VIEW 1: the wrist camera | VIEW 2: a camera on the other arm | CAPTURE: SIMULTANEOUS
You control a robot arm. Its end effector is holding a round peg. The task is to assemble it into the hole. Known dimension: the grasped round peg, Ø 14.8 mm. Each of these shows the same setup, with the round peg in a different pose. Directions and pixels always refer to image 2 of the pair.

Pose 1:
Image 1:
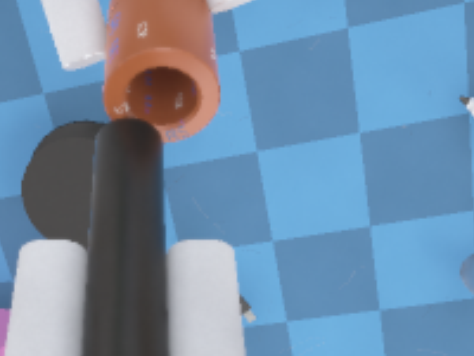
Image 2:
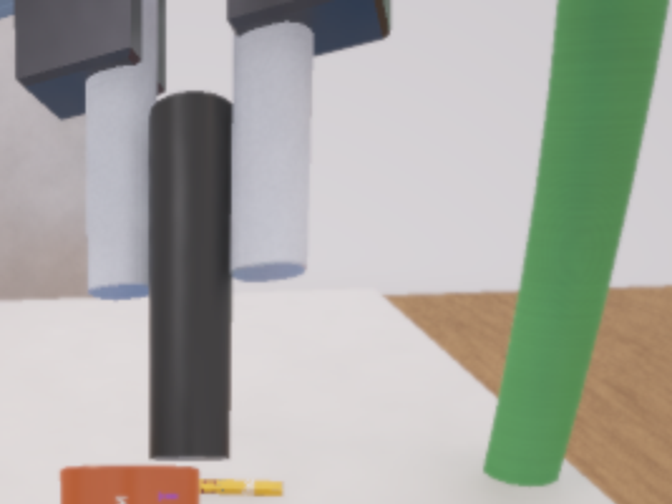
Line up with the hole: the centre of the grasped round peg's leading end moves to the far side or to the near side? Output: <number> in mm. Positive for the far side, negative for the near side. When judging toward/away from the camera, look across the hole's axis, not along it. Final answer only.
-6.8
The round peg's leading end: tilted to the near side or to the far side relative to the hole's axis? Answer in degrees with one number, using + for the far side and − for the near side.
0
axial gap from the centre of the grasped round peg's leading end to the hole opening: 2.0 mm

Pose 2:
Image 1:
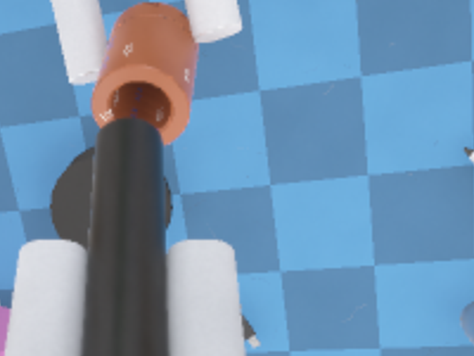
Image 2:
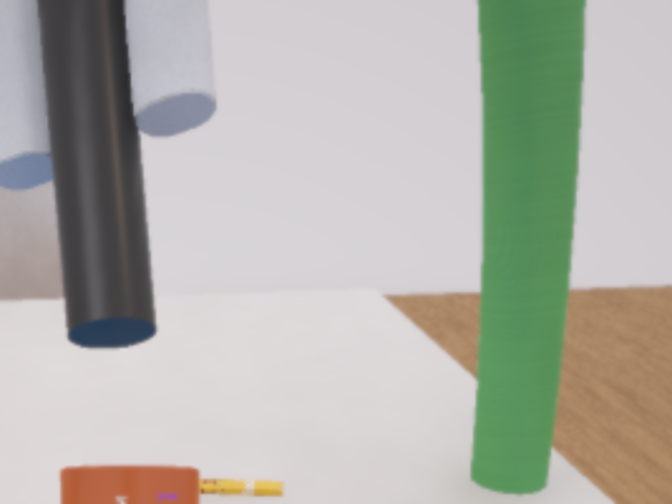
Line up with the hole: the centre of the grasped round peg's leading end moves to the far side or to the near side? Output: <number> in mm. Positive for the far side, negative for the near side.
+5.1
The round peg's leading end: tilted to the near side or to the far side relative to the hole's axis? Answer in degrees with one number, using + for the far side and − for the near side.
-6
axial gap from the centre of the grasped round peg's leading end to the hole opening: 21.2 mm

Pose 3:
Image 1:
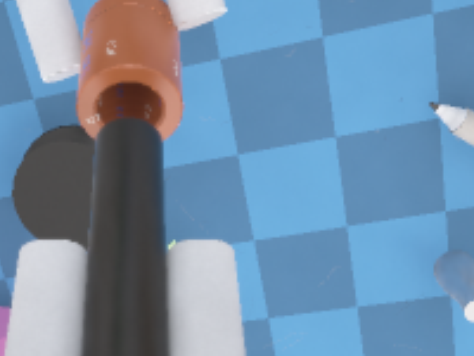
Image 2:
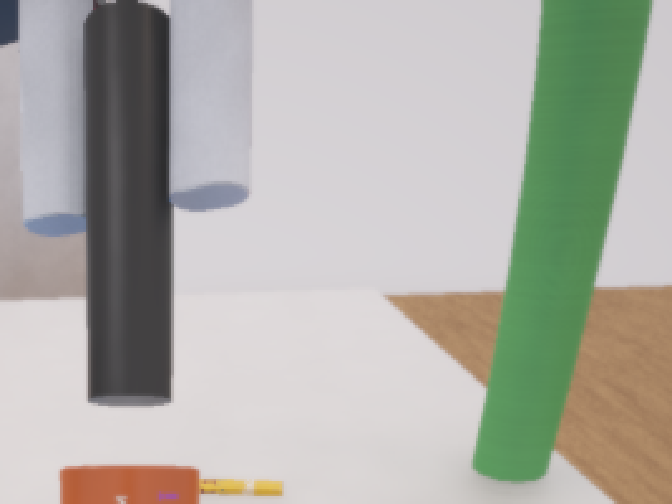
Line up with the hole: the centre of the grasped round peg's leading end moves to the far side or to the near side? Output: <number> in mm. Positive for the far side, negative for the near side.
0.0
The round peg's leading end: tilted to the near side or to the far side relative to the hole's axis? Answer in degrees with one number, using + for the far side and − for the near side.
0
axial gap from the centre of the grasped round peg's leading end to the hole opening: 11.3 mm
